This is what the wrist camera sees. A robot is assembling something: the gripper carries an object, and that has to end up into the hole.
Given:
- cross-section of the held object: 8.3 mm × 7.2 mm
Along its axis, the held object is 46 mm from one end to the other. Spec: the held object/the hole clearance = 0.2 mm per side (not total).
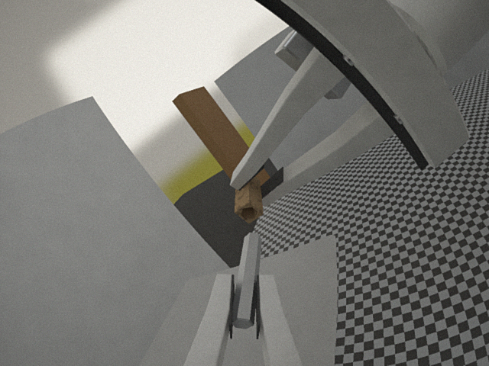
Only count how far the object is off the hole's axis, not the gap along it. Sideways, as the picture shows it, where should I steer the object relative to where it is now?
Further left
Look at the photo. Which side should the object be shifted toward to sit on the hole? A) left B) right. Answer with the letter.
A
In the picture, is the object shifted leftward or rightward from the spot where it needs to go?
It's shifted rightward.
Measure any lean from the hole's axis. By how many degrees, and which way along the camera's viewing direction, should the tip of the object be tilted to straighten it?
7° toward the camera
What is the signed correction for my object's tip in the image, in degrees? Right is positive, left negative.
-6°
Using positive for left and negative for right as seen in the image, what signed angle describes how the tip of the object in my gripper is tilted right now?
-6°
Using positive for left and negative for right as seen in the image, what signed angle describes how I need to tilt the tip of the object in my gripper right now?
6°
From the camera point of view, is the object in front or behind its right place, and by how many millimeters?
Behind, 4.1 mm
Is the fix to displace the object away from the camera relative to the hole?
No
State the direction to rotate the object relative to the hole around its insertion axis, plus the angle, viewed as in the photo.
counterclockwise, 21°
